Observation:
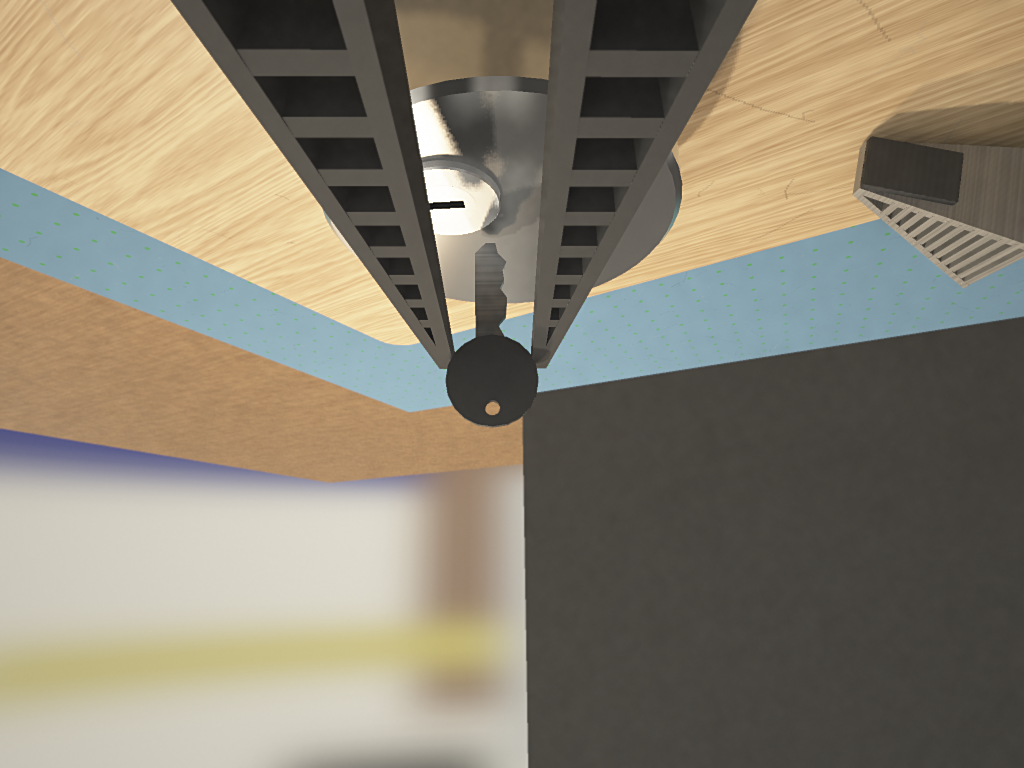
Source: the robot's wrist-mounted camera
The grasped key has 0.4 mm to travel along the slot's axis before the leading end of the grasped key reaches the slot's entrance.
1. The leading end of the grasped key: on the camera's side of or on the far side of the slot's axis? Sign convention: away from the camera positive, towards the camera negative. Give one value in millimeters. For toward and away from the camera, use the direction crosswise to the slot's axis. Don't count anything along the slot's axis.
16.8
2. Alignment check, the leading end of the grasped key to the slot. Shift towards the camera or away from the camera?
Towards
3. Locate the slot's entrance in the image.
x=446, y=205
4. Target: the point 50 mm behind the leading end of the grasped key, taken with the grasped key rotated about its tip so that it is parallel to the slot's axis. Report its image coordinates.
x=490, y=416
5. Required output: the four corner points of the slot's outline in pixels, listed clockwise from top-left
x=427, y=202, x=463, y=200, x=465, y=207, x=430, y=209
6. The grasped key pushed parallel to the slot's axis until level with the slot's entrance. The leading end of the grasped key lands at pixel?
x=490, y=243
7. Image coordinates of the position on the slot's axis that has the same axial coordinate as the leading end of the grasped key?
x=446, y=206
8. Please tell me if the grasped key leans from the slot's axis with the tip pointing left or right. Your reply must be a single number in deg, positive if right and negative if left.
-1
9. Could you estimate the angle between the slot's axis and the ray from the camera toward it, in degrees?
54°
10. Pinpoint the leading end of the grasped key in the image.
x=490, y=244
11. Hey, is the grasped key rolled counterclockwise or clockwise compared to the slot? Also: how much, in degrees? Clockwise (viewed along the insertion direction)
Clockwise, 5°
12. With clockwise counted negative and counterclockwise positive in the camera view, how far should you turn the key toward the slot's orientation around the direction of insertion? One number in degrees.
+5°
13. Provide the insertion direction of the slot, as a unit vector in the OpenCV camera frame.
[-0.01, -0.96, 0.29]
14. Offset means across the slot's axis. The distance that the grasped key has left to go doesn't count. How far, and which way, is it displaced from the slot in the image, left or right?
11.8 mm right
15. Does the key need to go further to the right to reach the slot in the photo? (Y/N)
N
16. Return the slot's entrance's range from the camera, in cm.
14.7 cm
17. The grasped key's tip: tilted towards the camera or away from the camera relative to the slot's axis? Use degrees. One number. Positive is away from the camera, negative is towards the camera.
-8
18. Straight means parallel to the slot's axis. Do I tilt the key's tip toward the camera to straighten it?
No.
